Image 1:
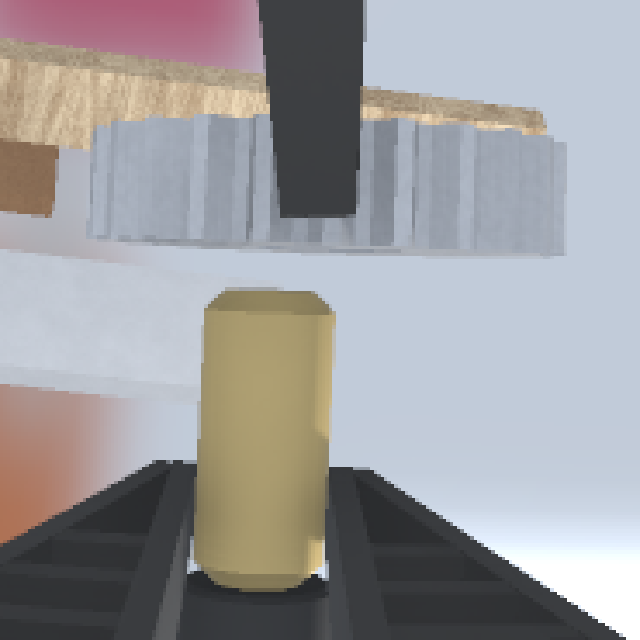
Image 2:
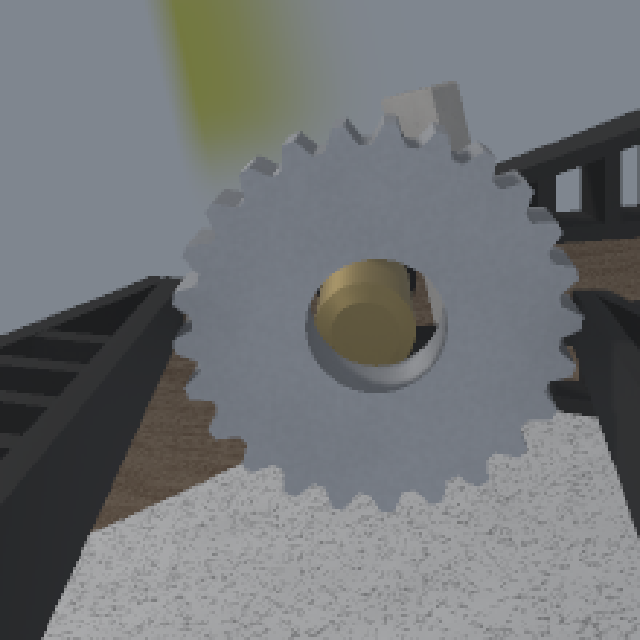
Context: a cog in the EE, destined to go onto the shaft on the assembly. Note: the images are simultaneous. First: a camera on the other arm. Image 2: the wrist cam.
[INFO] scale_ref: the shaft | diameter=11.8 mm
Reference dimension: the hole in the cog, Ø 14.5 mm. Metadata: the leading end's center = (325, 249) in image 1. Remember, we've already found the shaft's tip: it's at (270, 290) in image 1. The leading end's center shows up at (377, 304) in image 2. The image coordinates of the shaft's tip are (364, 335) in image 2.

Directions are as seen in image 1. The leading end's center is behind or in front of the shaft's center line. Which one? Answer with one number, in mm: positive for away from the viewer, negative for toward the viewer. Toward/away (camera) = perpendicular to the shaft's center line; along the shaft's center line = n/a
-1.4

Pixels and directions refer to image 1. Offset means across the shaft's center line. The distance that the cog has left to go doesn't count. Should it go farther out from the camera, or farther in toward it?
Farther out from the camera, 1.4 mm.

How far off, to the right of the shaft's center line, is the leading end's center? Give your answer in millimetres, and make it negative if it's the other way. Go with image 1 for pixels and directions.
4.8

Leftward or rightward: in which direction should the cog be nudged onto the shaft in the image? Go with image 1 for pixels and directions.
Leftward

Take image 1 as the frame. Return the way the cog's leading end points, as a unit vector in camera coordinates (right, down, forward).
[-0.05, 0.98, -0.18]

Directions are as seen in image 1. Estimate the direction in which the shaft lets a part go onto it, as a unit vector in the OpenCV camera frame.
[-0.04, 0.98, -0.17]

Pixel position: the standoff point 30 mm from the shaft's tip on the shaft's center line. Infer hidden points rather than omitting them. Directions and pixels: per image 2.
(363, 428)

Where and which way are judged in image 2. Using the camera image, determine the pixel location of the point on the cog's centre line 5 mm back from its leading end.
(377, 315)

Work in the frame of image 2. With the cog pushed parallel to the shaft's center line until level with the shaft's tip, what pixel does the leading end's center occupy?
(377, 295)

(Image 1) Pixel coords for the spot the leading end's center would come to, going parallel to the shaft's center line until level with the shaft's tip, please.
(324, 292)

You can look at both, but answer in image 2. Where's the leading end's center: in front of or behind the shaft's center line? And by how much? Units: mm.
4.8 mm in front
